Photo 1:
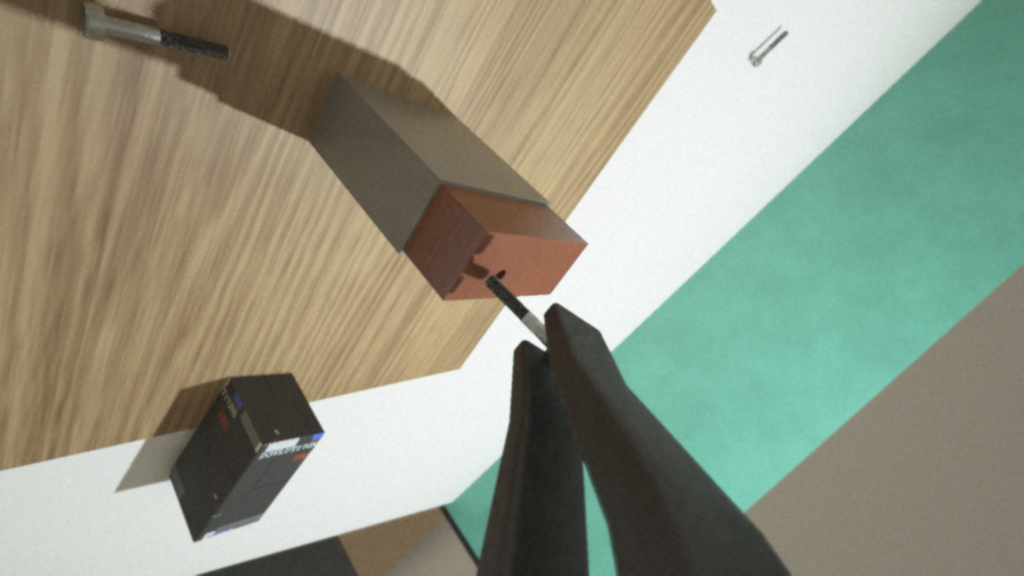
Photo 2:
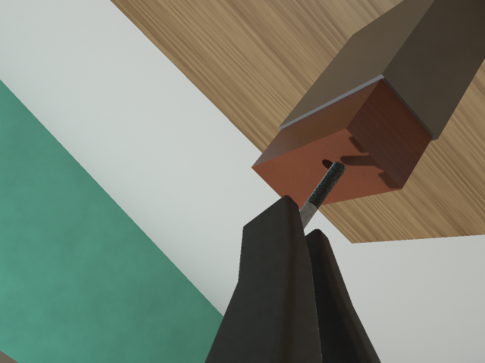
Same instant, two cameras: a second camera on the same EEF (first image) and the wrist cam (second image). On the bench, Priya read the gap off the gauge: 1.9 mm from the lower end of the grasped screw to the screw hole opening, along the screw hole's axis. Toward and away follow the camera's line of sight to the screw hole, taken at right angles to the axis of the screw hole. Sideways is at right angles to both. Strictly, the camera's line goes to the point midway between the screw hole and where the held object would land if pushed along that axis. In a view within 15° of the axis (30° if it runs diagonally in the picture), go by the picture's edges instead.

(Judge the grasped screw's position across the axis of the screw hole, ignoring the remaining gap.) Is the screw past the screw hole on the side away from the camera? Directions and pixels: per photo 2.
No

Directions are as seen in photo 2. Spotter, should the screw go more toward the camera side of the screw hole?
No

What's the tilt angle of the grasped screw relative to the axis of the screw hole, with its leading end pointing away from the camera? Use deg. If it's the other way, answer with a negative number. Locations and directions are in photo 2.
-4

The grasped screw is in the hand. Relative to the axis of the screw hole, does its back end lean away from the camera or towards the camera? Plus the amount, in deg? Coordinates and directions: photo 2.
away, 4°
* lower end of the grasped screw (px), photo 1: [489, 279]
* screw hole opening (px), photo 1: [499, 276]
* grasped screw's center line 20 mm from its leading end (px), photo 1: [538, 329]
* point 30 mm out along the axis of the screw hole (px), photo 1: [567, 350]
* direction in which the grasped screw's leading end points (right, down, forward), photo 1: [-0.65, -0.65, 0.38]
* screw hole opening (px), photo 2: [328, 164]
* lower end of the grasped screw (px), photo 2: [340, 165]
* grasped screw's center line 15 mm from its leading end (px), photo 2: [311, 205]
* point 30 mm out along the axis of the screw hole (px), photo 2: [274, 242]
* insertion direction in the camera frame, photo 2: [0.56, -0.72, 0.41]
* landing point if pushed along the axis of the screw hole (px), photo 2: [343, 160]
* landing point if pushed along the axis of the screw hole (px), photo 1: [485, 275]

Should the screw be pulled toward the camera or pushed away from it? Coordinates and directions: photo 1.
pushed

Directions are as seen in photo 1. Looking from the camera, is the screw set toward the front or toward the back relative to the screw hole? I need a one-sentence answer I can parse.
It is set toward the front.

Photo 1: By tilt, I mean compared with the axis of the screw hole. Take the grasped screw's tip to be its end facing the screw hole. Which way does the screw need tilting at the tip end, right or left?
Right

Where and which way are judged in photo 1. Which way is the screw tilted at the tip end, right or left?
Left
